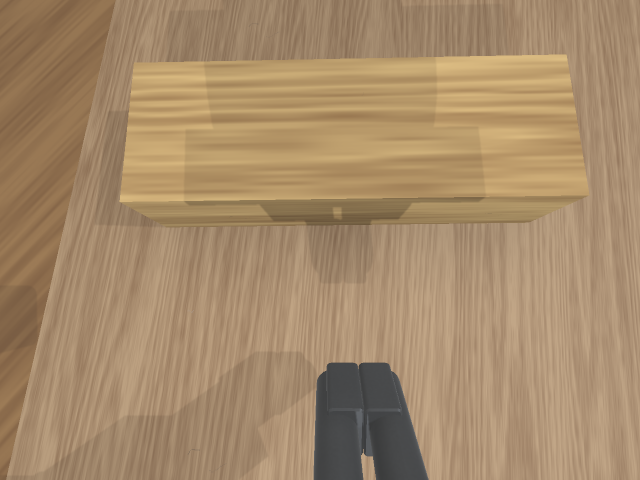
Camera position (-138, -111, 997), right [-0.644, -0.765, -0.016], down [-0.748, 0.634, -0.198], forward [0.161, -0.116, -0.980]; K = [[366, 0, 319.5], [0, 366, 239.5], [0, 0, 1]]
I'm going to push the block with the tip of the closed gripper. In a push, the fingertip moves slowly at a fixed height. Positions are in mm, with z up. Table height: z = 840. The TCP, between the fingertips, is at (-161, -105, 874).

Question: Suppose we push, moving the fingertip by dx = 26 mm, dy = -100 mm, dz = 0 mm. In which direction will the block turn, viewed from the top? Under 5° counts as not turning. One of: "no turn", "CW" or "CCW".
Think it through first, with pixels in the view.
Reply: The push goes from (357, 383) to (519, 136).
In the view, it goes mostly up.
The center of mass is at (347, 149). Projected to the push's height, it's at (349, 131).
The push's line passes right of the center of mass.
Pushing up, right of the center of mass, turns it counterclockwise.
Answer: CCW

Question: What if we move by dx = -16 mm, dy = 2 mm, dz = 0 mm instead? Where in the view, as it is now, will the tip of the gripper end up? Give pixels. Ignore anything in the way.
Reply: (387, 427)

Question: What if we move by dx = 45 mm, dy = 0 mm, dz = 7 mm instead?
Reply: (266, 273)
